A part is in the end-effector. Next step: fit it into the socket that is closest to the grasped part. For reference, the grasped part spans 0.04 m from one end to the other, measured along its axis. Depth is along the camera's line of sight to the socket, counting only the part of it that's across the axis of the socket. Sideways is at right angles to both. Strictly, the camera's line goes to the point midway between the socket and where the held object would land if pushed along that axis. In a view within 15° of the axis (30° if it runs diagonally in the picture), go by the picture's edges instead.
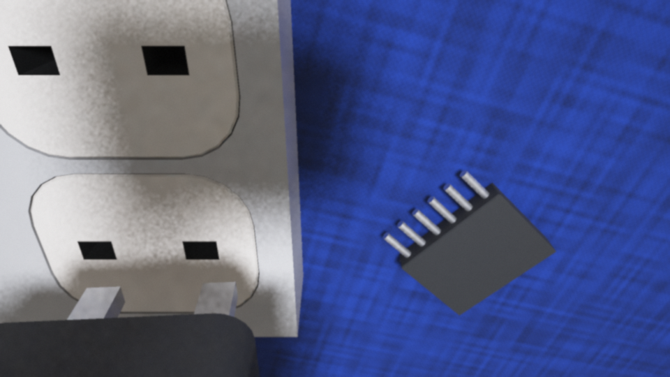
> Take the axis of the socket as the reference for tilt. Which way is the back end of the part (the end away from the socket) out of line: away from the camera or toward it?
Toward it
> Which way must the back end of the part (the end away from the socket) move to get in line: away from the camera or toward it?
Away from the camera
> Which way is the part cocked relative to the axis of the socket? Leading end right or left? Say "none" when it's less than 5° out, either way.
none
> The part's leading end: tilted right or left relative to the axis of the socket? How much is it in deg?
left, 3°
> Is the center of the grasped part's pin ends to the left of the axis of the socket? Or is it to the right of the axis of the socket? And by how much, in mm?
right, 6.5 mm
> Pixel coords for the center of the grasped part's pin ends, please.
[164, 290]
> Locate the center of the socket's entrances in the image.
[149, 250]
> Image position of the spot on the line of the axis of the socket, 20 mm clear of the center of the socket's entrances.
[106, 321]
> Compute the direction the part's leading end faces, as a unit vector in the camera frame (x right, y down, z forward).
[-0.06, -0.49, 0.87]
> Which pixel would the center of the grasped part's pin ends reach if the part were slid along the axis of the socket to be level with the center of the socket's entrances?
[179, 261]
